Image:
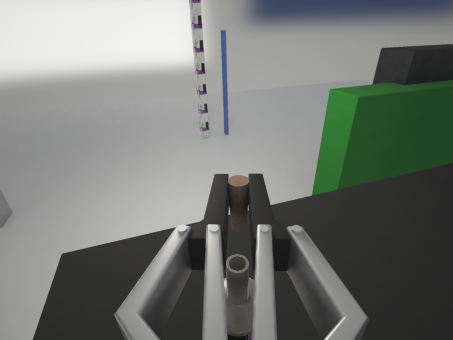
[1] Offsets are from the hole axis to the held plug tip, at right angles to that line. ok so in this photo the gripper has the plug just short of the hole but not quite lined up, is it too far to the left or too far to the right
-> too far to the right
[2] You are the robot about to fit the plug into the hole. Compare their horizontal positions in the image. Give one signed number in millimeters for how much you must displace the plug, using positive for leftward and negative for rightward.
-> +1 mm
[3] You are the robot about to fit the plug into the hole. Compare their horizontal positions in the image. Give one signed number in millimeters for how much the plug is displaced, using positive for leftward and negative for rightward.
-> -1 mm
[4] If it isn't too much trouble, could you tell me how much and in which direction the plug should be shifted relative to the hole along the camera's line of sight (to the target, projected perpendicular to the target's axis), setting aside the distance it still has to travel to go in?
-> 2 mm toward the camera
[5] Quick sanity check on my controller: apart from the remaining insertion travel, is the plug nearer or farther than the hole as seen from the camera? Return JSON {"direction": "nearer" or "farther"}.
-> {"direction": "farther"}
